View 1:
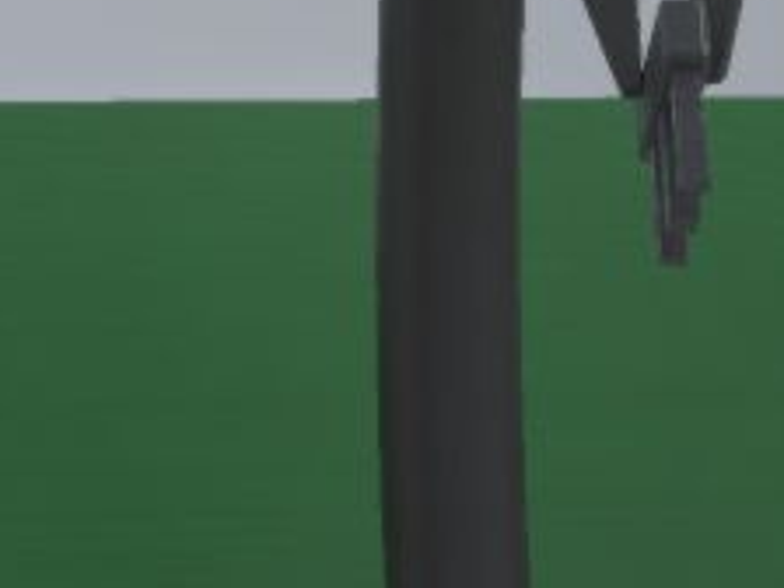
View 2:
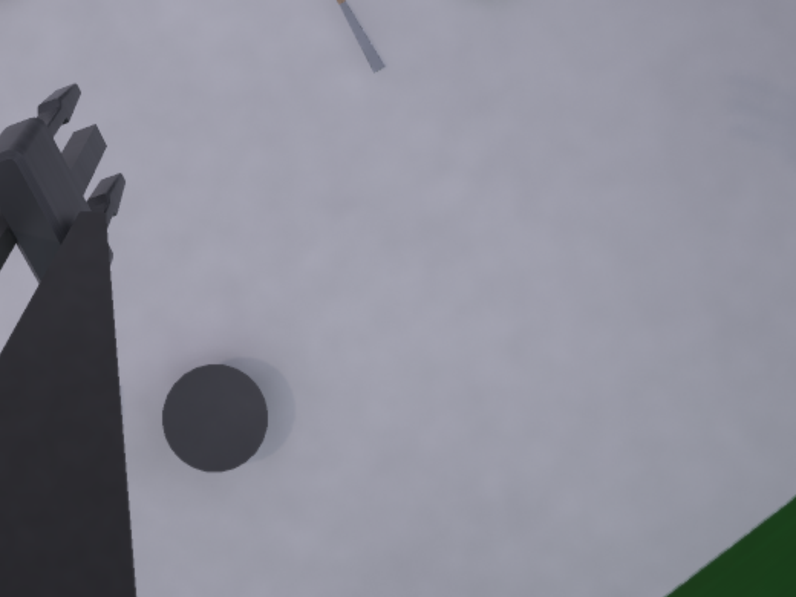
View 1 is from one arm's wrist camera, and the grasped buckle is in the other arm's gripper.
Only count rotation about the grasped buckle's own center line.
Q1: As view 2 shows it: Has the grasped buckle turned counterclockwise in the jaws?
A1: yes

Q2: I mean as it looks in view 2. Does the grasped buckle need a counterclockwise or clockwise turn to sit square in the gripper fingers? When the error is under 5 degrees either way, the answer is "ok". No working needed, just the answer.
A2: clockwise

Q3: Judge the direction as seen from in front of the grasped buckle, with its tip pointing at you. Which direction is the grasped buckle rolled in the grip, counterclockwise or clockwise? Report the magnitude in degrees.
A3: clockwise, 21.1 degrees

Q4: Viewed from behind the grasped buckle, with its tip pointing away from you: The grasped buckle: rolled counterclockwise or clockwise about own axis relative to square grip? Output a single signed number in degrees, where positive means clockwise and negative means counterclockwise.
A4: -21.1
